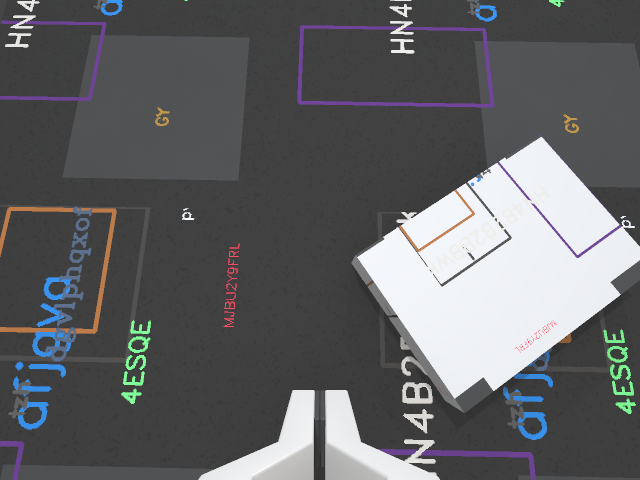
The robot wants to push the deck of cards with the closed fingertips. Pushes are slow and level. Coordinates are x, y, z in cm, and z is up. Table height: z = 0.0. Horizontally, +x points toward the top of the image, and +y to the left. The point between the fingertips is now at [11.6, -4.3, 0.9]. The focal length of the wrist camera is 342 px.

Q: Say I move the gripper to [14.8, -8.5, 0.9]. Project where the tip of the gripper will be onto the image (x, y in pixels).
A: [432, 317]

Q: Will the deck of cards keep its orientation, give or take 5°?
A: Yes.

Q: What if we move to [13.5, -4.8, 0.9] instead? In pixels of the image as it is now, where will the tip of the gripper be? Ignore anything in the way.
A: [334, 352]
